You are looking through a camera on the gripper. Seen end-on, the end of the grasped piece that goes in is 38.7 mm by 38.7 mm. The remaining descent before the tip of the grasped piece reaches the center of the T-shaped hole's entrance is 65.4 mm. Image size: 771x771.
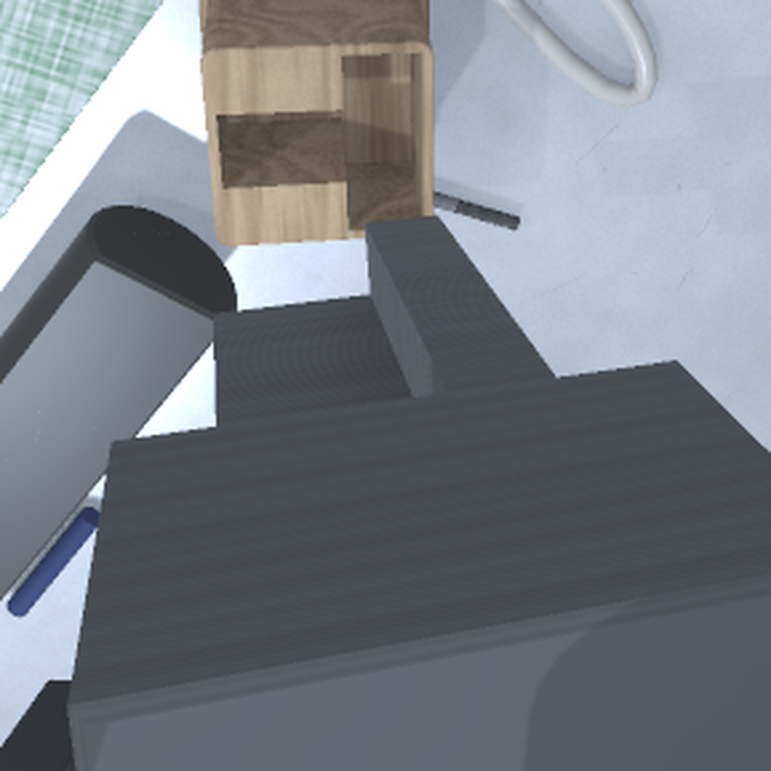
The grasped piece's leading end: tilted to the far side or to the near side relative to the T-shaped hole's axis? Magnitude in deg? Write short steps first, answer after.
If it were straight, the grasped piece would be seen about 37° from end-on
It's seen about 19° from end-on
Its rear end leans 37 - 19 = 18° to the near side, so its leading end points to the far side
=> Far side, 18 degrees
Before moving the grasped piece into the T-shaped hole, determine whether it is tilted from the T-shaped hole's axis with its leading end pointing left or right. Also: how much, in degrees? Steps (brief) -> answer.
Leading end at x=333, y=337
50 mm back along its center line: x=368, y=457
If it were straight, that would be at x=345, y=556
The difference has a component of 28.2 px right
At about 7.46 px/mm, that's 28.2 / 7.46 = 3.8 mm
Its rear end leans asin(3.8 / 50) = 4° that way, so its leading end points left
=> Left, 4 degrees
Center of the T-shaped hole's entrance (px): x=322, y=147
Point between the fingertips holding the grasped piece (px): x=484, y=757
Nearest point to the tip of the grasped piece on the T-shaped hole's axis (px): x=332, y=332
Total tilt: 18 degrees
